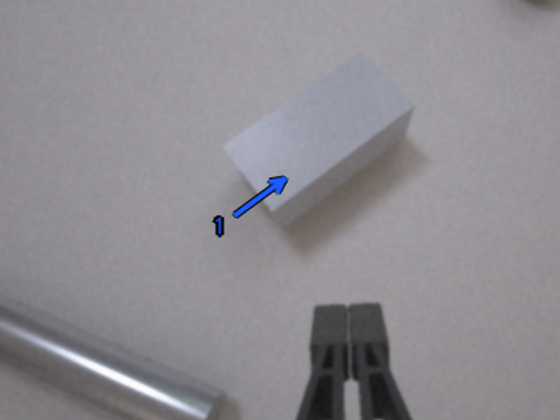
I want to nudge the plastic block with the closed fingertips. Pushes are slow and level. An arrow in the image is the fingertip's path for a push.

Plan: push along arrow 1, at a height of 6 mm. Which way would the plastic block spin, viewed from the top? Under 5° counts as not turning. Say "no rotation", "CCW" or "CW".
no rotation
